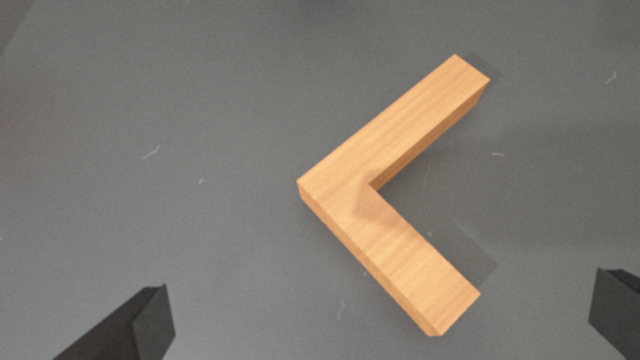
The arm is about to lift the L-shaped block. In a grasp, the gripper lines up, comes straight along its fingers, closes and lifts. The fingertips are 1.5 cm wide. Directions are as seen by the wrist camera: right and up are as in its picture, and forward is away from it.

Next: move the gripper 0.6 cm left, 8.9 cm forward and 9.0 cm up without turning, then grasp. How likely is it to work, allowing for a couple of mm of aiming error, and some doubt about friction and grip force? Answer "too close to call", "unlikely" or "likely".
unlikely

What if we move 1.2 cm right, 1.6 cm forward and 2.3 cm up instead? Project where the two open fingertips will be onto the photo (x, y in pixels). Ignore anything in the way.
(234, 212) and (592, 196)
